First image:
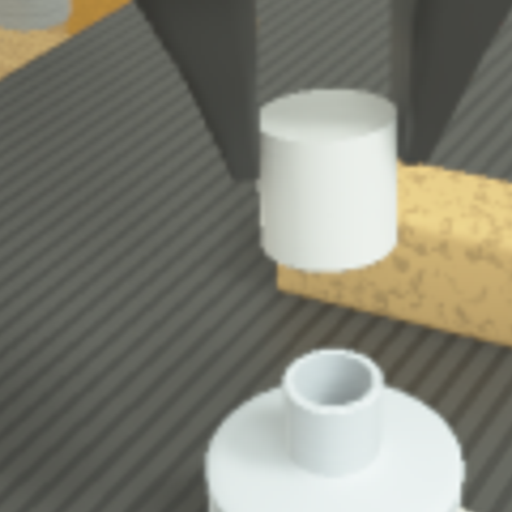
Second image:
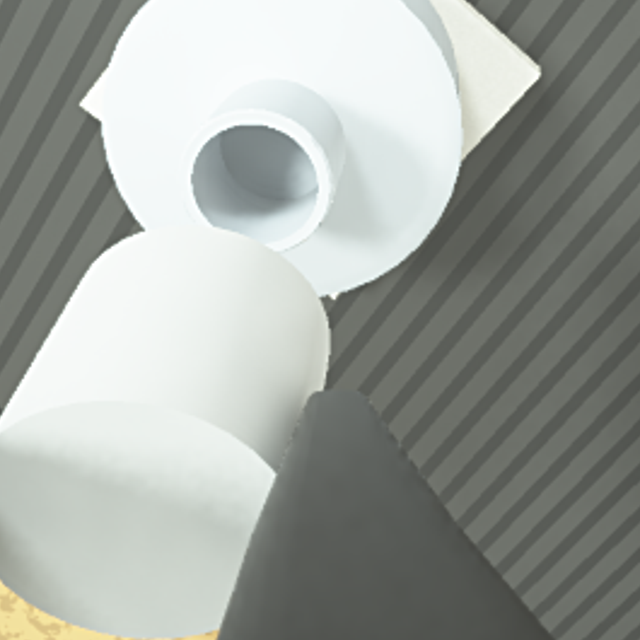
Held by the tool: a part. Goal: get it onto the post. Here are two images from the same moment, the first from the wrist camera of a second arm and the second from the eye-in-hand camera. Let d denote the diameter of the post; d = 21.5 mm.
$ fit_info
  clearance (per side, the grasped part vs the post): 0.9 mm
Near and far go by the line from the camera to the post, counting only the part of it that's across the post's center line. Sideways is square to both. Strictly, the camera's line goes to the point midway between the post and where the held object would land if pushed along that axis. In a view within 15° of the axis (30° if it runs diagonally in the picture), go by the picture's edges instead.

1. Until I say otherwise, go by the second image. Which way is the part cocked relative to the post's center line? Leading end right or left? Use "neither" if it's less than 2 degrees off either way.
left
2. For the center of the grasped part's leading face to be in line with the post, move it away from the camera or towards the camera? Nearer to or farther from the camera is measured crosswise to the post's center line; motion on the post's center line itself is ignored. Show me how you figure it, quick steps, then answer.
The second image: leading end at (203, 333), post at (254, 185)
The first image: leading end at (329, 241), post at (333, 379)
Let g be the gap along the axis, d the offset away from the second image's camera, and s the offset to the right in the second image
s ≈ 3.0 mm
In the second image it looks 16.8 mm out along the axis: 0.37 g + 0.93 d - 0.03 s = 16.8
In the first image it looks 28.6 mm out along the axis: 0.76 g + 0.6 d + 0.24 s = 28.6
Solving: g = 32.6 mm, d = 5.2 mm
Answer: towards
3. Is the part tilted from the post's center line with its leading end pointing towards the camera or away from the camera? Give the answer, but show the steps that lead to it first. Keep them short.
If it were straight, the part would be seen about 31° from end-on
It's seen about 38° from end-on
Its rear end leans 38 - 31 = 7° away from the camera, so its leading end points towards the camera
Answer: towards
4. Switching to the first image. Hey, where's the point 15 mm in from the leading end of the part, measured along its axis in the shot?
(327, 174)
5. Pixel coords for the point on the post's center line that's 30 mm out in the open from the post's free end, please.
(333, 268)
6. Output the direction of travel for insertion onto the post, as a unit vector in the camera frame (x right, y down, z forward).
[0.07, 0.76, 0.65]
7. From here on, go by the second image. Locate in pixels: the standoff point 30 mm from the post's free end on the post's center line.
(204, 274)
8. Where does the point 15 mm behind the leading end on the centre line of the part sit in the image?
(170, 427)
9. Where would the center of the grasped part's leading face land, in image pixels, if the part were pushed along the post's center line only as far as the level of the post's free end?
(257, 225)
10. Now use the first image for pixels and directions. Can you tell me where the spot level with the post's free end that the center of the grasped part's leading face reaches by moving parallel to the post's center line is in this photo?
(329, 362)
